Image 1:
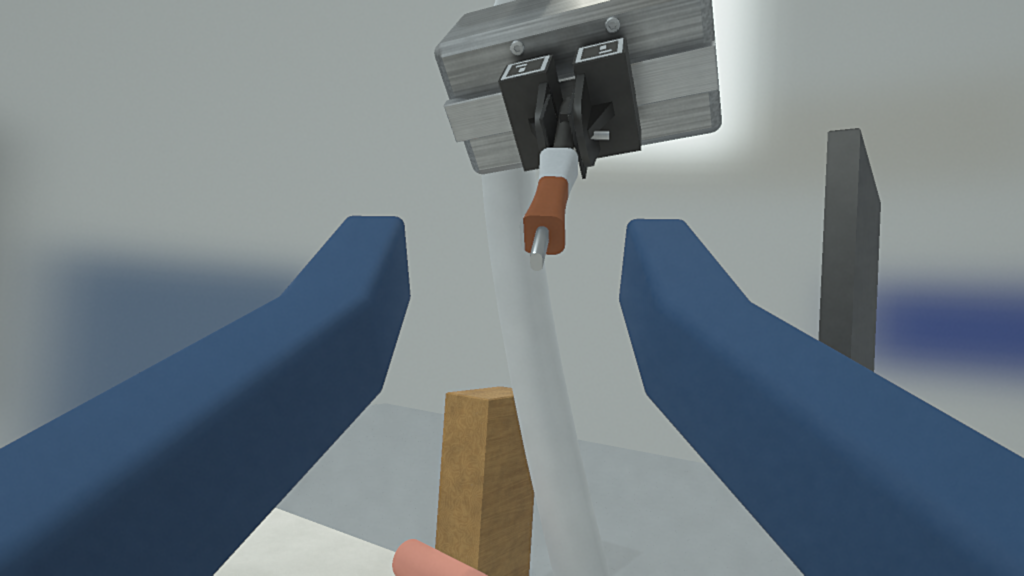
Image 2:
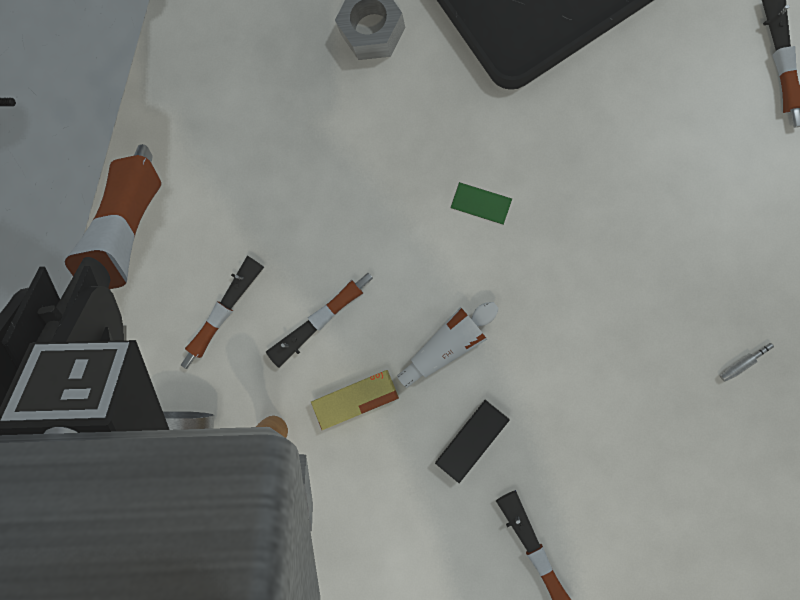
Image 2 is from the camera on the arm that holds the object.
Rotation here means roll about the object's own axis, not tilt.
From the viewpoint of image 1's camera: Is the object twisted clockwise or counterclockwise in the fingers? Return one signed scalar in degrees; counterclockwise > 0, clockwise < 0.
-12
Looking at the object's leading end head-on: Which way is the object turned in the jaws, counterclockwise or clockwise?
Clockwise
